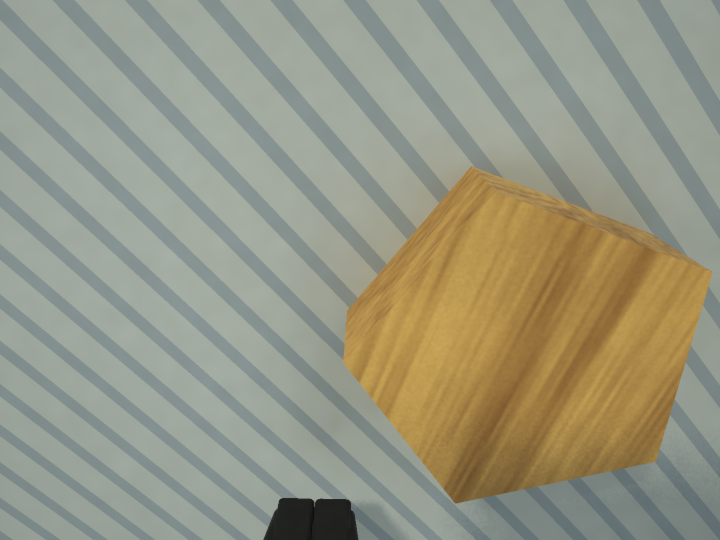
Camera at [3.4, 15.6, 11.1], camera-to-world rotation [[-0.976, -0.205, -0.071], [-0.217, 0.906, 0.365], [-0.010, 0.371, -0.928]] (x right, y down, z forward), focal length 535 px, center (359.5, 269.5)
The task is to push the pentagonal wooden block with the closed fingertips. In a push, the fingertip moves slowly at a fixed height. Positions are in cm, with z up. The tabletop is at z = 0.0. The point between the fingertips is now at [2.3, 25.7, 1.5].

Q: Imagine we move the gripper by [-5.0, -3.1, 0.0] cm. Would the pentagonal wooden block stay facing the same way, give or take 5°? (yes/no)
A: no
